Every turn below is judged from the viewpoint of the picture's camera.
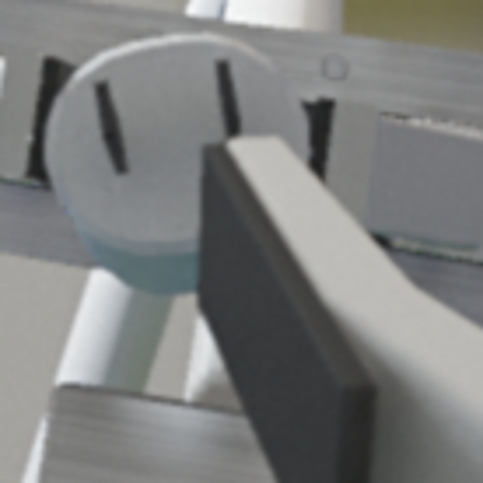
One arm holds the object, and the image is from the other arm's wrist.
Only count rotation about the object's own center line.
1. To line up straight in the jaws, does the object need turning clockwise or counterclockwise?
Clockwise

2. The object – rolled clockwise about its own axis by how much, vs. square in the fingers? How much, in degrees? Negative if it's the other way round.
-19

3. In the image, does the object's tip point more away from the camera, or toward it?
Toward
